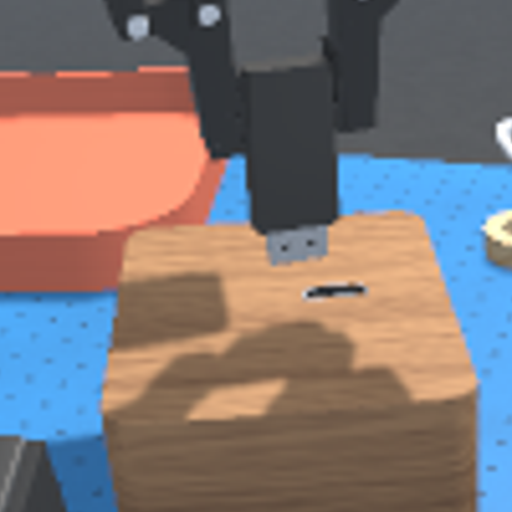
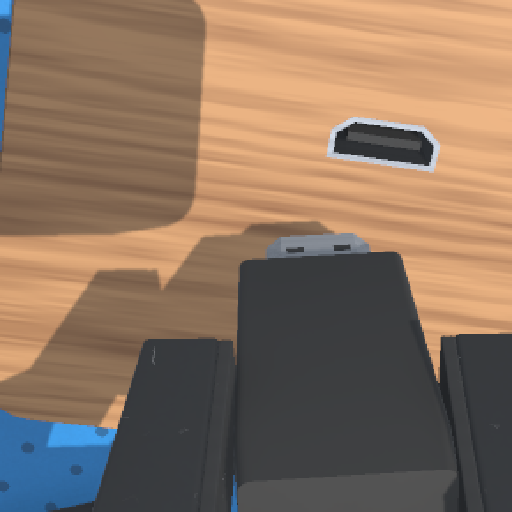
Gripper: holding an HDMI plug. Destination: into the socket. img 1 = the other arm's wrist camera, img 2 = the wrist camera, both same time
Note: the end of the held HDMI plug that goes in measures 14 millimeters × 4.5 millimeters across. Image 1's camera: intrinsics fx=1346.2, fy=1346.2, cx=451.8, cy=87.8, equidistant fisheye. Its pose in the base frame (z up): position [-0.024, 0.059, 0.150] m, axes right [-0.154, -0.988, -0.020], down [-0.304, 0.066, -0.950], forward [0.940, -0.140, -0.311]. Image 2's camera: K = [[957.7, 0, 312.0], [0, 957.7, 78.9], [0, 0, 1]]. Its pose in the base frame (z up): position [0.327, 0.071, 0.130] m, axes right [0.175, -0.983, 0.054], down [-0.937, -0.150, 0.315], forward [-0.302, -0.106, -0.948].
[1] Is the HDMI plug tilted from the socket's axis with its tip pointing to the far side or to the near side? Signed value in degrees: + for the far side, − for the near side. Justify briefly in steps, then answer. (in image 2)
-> If it were straight, the HDMI plug would be seen about 29° from end-on
It's seen about 29° from end-on
Its back end leans 29 - 29 = 0°
Answer: 0
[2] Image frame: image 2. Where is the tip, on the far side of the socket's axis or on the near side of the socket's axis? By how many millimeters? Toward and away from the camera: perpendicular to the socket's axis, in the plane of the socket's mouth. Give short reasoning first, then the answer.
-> Image 2: tip at (317, 248), socket at (384, 143)
Image 1: tip at (297, 257), socket at (335, 291)
Let g be the gap along the axis, d the offset away from image 2's camera, and s the offset to the right in image 2
s ≈ -12.5 mm
In image 2 it looks 10.7 mm out along the axis: 0.4 g + 0.91 d + 0.1 s = 10.7
In image 1 it looks 8.4 mm out along the axis: 0.89 g - 0.41 d + 0.19 s = 8.4
Solving: g = 15.1 mm, d = 6.5 mm
Answer: 6.5 mm to the far side
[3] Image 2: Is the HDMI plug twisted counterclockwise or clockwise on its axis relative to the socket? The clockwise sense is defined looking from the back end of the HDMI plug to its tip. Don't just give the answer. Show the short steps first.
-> Across its tip, its midline runs from (265, 251) to (368, 245)
Matched to the socket, that would run from (266, 241) to (367, 255)
So it's rolled about 12° counterclockwise
Answer: counterclockwise
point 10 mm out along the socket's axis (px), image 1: (333, 254)
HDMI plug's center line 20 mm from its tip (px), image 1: (291, 179)
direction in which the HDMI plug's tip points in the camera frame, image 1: [0.02, 0.95, 0.31]
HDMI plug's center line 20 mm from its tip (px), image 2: (327, 332)
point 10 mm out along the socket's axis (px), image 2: (394, 170)
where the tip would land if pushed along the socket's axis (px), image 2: (311, 200)
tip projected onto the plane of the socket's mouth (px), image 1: (301, 313)
